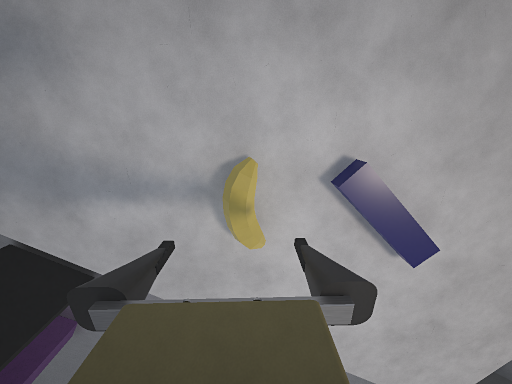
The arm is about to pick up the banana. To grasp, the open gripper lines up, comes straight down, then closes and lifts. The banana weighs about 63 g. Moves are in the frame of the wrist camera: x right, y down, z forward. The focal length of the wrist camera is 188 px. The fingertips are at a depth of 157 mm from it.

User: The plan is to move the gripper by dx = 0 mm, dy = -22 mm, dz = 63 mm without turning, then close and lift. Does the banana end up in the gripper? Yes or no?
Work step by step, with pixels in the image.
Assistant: Open fingertips: (198, 209) and (283, 208)
Their height above the table: 5 mm
Way in: clear.
The fingers overlap it by 25 mm from their tips.
Width at the pads: 35 mm
Once gripped, the pads press on it about 5° from head-on.
Weight: about 63 g
Center of mass: (243, 210), 9 mm horizontally from the middle of where it's gripped
The pads can hold that.
Answer: Yes

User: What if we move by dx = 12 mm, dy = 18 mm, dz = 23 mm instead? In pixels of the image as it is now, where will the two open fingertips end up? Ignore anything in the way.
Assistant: (198, 256) and (302, 254)

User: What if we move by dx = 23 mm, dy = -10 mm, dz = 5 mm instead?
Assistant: (204, 231) and (319, 229)

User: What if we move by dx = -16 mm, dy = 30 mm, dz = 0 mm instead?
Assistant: (156, 280) and (275, 278)

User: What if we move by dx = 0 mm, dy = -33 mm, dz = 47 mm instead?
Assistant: (193, 201) and (285, 199)

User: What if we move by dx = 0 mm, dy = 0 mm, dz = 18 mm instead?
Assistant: (183, 238) and (290, 236)

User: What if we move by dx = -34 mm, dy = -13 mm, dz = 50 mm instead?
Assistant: (163, 220) and (254, 218)

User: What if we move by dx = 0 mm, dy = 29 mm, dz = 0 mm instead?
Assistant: (174, 279) and (294, 277)
